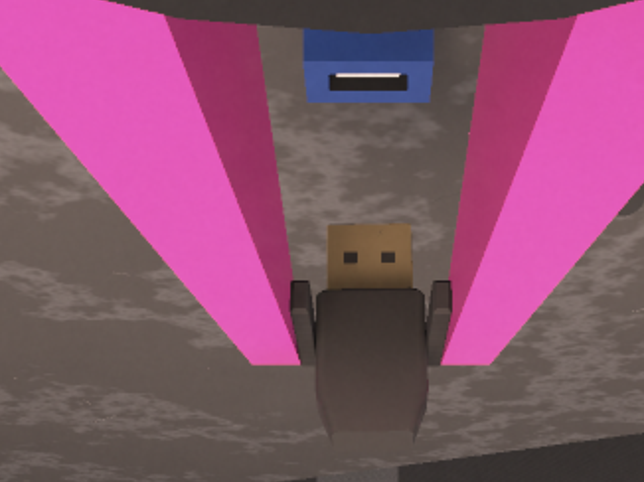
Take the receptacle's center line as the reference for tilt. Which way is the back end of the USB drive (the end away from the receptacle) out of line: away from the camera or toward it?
Toward it
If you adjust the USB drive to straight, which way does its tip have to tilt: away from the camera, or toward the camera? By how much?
Toward the camera, 10 degrees
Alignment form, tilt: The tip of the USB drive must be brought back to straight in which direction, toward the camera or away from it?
The tip must be brought back 10° toward the camera.
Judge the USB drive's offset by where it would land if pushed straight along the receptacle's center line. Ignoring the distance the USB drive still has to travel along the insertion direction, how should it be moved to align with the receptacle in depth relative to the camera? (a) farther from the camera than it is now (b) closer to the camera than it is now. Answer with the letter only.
a
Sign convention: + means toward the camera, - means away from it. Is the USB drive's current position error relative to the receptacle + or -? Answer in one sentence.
The error is +.
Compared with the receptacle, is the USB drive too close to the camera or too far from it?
Too close
